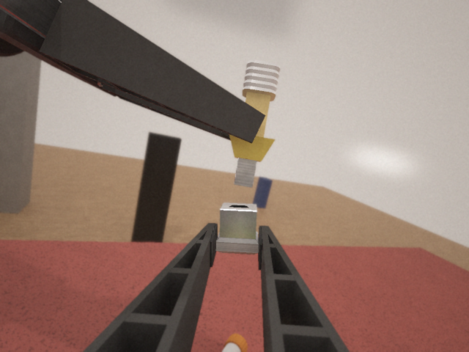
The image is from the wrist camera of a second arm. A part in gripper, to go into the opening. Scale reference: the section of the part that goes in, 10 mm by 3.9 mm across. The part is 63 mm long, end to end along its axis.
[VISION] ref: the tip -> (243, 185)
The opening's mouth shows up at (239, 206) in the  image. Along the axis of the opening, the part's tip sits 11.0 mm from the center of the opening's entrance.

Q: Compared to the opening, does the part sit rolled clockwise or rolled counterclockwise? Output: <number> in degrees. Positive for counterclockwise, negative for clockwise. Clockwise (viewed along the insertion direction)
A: 1

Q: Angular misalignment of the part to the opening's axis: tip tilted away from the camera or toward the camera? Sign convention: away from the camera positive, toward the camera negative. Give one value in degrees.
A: -8

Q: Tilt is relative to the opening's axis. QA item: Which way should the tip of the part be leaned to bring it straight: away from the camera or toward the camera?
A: The tip should be leaned 8° away from the camera.

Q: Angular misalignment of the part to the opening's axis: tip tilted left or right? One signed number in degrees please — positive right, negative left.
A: -8

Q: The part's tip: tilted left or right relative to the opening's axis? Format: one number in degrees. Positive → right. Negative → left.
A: -8

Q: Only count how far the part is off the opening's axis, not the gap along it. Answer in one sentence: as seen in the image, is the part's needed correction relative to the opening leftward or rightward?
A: Its needed correction is leftward.

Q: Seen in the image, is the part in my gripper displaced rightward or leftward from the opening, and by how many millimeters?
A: Rightward, 1.8 mm
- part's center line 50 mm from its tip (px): (259, 91)
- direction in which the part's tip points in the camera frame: [-0.17, 0.99, 0.03]
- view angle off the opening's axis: 74 deg
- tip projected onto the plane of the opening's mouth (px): (242, 206)
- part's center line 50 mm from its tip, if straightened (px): (246, 87)
